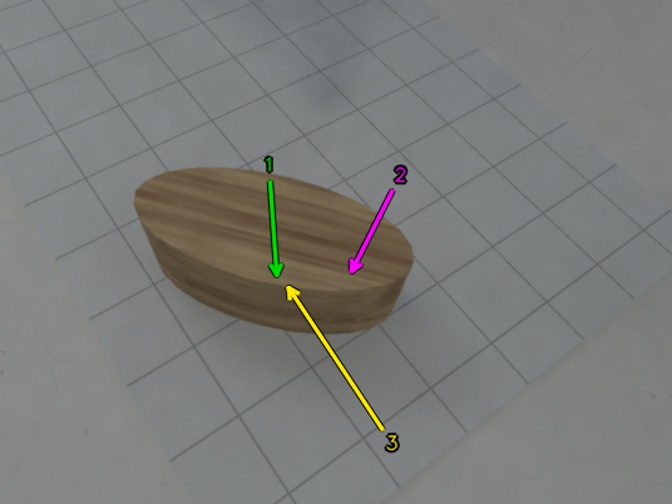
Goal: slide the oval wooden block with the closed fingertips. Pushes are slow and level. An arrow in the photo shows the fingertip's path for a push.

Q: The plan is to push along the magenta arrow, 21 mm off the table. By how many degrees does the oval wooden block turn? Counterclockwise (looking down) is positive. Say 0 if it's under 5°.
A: -22
